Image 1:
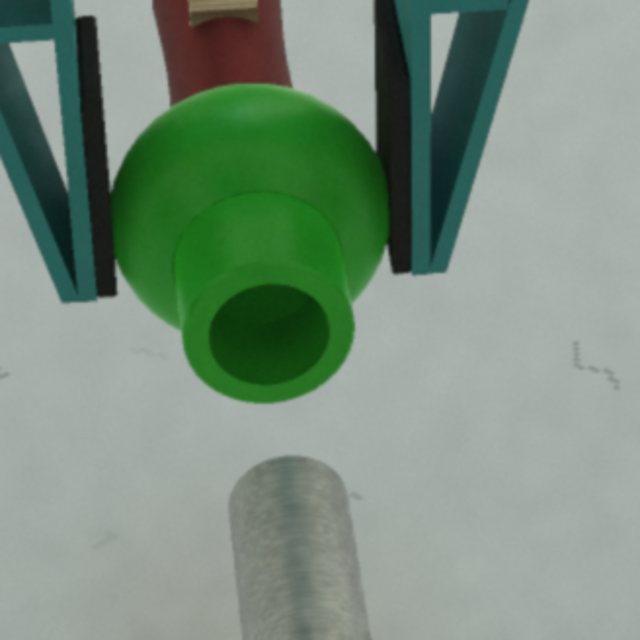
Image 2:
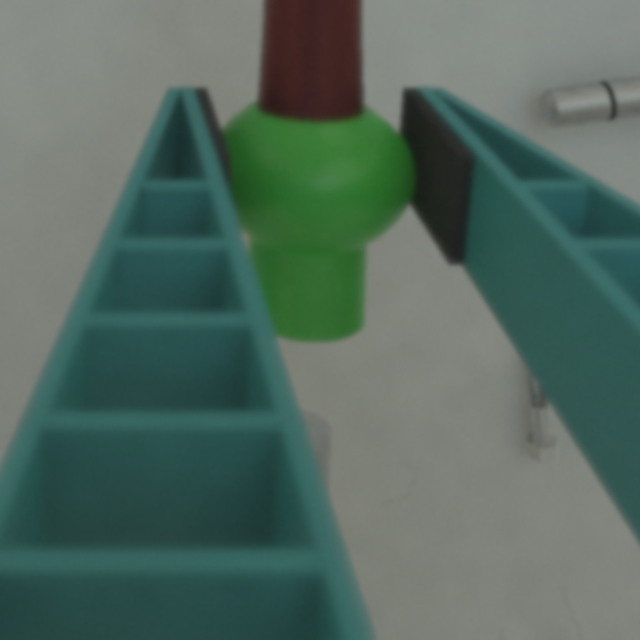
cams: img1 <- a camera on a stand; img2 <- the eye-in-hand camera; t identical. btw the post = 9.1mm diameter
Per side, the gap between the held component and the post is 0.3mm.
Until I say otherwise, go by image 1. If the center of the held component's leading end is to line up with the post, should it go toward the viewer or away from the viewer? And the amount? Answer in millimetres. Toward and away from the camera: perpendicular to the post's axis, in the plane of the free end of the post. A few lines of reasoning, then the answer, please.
Image 1: leading end at (269, 335), post at (288, 504)
Image 2: leading end at (305, 317), post at (294, 426)
Let g be the gap along the axis, d the offset away from image 1's camera, and s the offset to the right in image 1
s ≈ 0.3 mm
In image 1 it looks 13.6 mm out along the axis: 0.6 g - 0.8 d = 13.6
In image 2 it looks 12.3 mm out along the axis: 0.87 g + 0.48 d + 0.07 s = 12.3
Solving: g = 16.6 mm, d = -4.5 mm
So: Away, 4.5 mm
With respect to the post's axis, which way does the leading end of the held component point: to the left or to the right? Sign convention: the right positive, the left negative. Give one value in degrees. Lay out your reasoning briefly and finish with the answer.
Leading end at (269, 335)
50 mm back along its center line: (222, 40)
If it were straight, that would be at (229, 40)
The difference has a component of 6.3 px to the left
At about 10.69 px/mm, that's 6.3 / 10.69 = 0.6 mm
Its back end leans asin(0.6 / 50) = 1° that way, so its leading end points to the right
So: +1
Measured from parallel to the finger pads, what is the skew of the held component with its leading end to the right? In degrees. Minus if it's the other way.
+1
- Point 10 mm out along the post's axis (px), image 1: (278, 428)
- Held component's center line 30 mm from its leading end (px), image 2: (311, 74)
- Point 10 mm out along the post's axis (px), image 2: (296, 351)
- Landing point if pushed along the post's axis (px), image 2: (301, 445)
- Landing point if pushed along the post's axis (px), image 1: (285, 456)
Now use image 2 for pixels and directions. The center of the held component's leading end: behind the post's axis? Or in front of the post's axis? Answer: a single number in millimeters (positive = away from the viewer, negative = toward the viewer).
-4.4
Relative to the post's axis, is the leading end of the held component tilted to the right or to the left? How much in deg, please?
Right, 1°
